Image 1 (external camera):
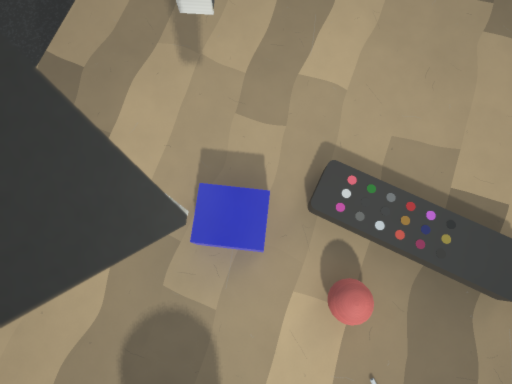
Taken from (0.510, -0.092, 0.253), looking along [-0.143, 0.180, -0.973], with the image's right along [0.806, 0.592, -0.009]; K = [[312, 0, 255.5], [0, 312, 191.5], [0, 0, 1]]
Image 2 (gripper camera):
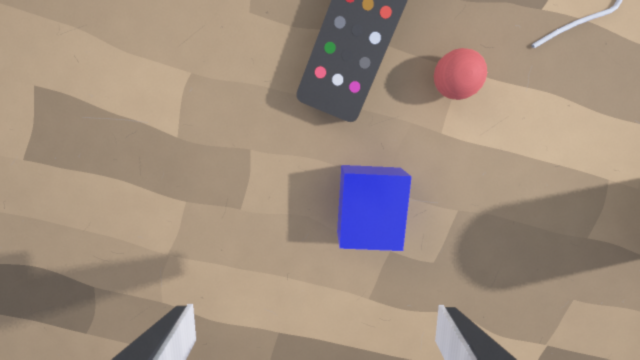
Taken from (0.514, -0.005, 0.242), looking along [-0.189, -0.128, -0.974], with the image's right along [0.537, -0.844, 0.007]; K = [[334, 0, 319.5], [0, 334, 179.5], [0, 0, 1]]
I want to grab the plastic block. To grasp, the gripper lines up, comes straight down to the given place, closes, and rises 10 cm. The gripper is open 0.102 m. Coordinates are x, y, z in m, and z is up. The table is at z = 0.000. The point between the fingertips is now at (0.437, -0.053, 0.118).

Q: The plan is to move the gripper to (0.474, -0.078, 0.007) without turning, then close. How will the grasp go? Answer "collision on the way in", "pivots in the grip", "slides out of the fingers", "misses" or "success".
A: success

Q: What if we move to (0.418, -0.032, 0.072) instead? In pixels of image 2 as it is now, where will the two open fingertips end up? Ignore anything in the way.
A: (175, 276) and (357, 276)

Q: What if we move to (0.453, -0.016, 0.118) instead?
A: (132, 248) and (387, 250)
